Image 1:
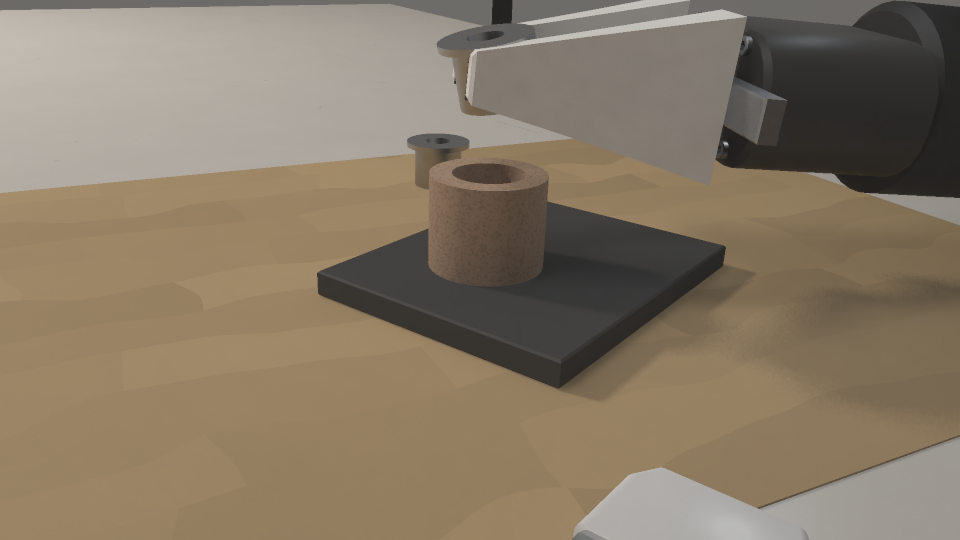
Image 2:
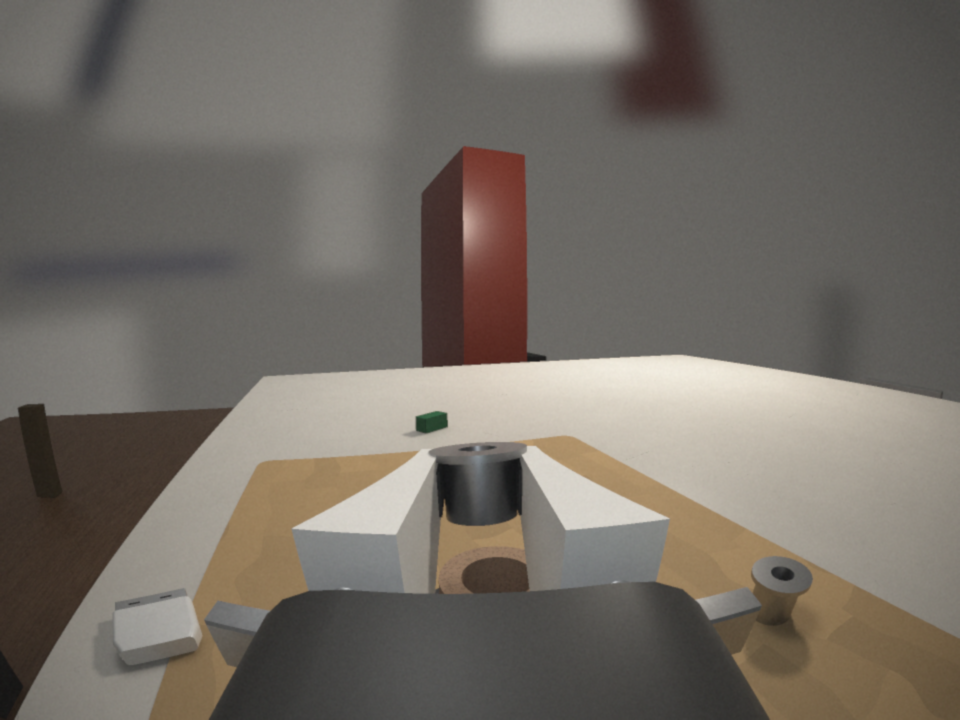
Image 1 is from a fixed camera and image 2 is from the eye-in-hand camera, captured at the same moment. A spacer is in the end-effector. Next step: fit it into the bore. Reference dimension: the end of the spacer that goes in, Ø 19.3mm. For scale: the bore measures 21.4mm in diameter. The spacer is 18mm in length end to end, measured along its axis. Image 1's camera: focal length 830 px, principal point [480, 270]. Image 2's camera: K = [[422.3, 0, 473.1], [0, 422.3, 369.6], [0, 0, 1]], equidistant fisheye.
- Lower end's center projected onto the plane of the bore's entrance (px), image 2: [481, 577]
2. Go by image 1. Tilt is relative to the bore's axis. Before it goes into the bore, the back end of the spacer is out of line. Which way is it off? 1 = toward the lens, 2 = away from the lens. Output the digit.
1
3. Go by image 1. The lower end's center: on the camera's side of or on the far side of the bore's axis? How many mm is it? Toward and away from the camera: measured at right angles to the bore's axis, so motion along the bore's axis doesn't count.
Camera's side, 5 mm
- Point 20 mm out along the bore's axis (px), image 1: [491, 103]
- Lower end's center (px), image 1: [495, 103]
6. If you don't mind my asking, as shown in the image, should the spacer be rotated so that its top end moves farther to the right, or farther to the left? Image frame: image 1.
Its top end should move 10.3° farther to the right.
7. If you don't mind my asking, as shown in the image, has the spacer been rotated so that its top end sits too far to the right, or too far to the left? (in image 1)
Its top end sits 10.3° too far to the left.
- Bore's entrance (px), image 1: [488, 173]
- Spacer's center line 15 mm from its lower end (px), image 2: [478, 461]
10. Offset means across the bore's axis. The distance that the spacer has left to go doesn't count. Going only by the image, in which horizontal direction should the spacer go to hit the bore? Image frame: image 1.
Leftward
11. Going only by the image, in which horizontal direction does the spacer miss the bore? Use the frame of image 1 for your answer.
Rightward
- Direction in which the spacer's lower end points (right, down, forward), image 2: [0.07, 1.00, -0.06]
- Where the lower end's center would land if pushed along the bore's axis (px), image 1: [492, 177]
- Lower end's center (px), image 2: [481, 515]
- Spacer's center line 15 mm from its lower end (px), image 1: [487, 49]
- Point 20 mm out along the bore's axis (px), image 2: [499, 517]
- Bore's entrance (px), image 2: [498, 576]
